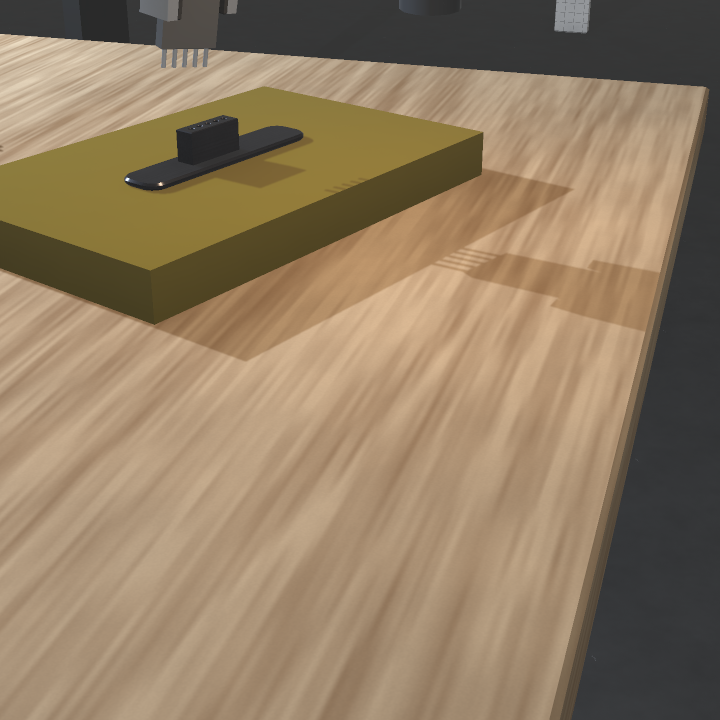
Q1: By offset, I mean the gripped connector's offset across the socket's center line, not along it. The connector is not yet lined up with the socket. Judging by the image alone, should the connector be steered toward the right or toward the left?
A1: Toward the right
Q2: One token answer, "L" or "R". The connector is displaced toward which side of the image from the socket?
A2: L
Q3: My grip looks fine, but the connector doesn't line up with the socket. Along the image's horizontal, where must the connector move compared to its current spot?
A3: To the right of it.
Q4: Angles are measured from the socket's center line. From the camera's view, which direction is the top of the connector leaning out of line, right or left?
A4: Right
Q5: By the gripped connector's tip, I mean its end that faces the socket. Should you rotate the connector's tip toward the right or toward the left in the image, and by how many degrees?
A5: Toward the right, 8°
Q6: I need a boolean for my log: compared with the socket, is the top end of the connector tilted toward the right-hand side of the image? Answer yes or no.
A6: yes
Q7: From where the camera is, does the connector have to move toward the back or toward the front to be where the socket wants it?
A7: front
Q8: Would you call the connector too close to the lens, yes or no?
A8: No
